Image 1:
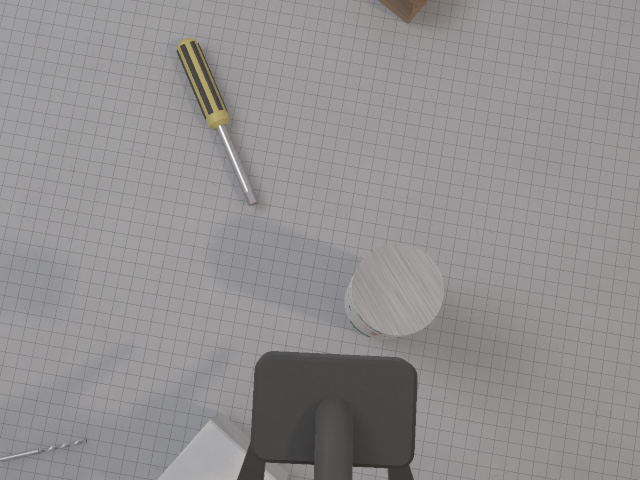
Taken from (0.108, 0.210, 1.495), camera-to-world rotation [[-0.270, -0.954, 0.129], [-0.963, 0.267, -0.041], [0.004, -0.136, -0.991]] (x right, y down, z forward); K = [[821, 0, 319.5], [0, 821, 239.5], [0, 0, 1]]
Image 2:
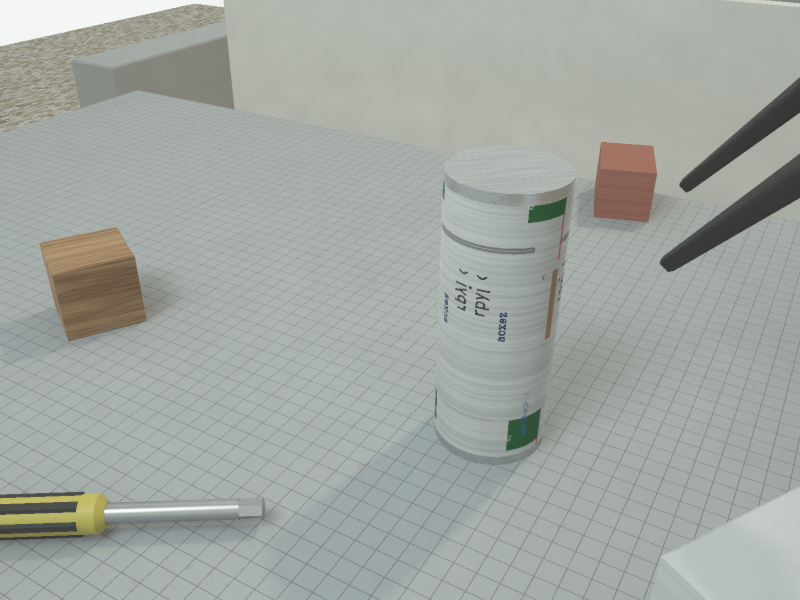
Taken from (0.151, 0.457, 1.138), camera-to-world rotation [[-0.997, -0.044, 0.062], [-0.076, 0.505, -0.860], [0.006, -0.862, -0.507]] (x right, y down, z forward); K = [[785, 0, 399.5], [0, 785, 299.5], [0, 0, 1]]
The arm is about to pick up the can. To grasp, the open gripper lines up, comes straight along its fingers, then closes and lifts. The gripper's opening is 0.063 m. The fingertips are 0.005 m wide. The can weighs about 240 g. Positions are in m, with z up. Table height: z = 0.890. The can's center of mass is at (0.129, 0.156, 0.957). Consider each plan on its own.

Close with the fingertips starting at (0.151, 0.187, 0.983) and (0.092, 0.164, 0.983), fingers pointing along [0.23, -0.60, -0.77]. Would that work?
No

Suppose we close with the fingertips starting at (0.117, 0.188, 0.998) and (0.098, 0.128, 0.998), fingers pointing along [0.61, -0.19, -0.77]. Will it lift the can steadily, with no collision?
No.

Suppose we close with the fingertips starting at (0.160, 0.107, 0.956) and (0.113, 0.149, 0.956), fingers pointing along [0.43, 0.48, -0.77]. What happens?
A finger hits the can on the way in.

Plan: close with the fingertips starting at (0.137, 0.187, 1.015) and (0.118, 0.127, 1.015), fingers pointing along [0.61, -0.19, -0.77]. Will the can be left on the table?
No.
